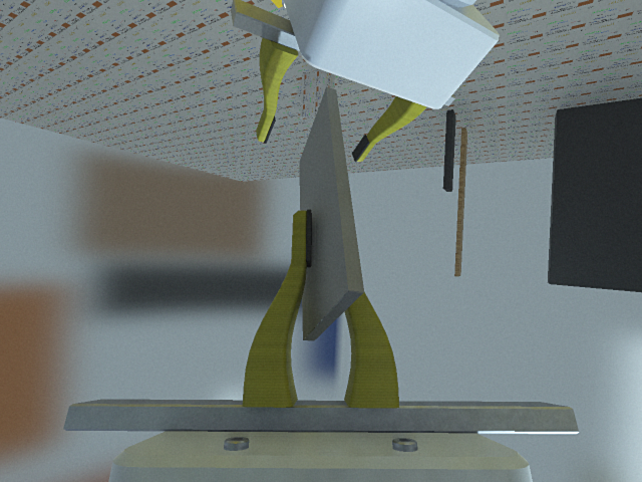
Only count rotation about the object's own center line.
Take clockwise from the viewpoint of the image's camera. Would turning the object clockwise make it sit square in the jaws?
no
